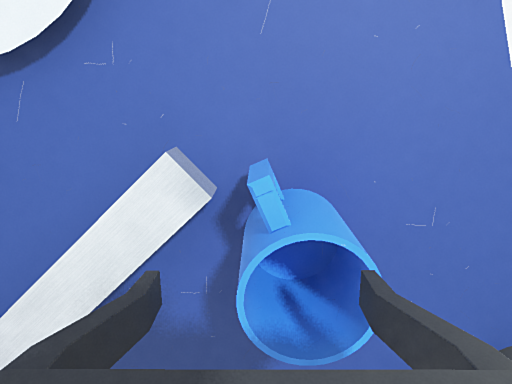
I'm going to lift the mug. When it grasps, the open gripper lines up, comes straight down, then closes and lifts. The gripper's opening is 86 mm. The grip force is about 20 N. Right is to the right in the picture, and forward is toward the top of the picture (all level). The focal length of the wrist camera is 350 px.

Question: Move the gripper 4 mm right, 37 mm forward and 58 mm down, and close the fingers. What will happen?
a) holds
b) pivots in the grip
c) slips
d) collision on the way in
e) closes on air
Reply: a

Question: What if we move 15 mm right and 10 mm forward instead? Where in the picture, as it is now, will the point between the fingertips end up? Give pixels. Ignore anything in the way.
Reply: (295, 266)

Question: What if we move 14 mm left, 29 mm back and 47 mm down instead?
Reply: (236, 291)

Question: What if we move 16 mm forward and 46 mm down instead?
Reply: (260, 218)

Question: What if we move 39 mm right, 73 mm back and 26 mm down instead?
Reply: (329, 383)

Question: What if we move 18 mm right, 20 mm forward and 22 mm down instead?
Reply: (297, 226)

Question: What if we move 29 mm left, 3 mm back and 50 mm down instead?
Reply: (210, 247)

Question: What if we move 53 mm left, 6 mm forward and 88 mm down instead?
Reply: (181, 212)

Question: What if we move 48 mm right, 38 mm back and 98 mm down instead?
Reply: (325, 267)
